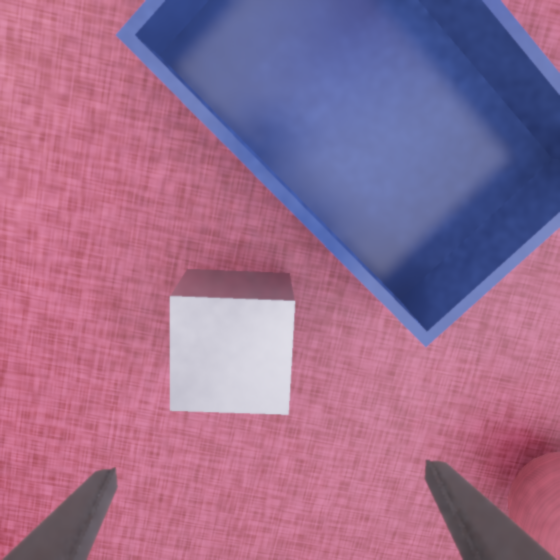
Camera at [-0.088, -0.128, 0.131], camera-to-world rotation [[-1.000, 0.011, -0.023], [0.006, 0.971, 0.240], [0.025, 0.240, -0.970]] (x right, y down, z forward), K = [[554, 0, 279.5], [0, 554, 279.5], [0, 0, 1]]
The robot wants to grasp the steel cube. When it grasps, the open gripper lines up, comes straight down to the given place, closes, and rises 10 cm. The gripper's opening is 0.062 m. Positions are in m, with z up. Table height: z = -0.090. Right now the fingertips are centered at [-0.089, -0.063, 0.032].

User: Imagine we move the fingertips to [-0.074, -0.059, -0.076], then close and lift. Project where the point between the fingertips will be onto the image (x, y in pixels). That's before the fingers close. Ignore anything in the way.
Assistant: [230, 325]

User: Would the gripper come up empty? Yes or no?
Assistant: No
